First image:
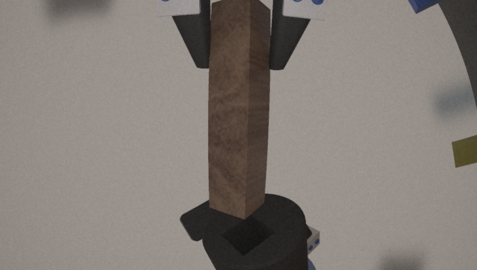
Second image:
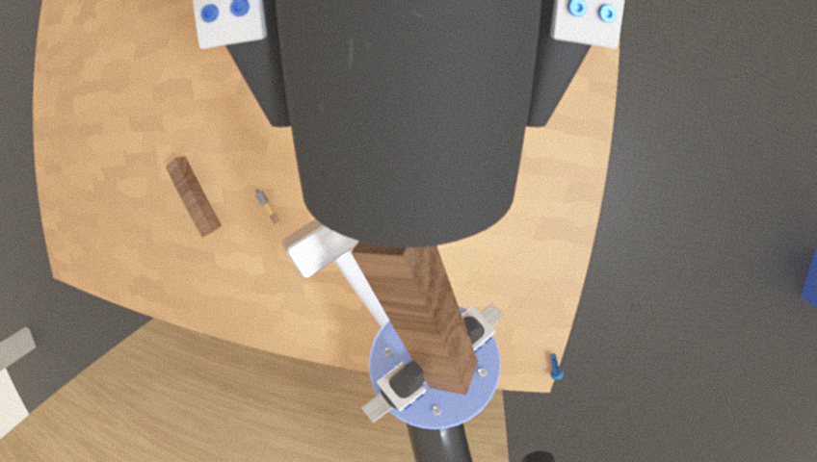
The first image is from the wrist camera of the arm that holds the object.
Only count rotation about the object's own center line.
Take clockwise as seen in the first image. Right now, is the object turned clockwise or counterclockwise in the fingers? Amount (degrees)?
Clockwise, 32 degrees
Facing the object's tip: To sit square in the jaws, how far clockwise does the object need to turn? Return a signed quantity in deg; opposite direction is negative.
32
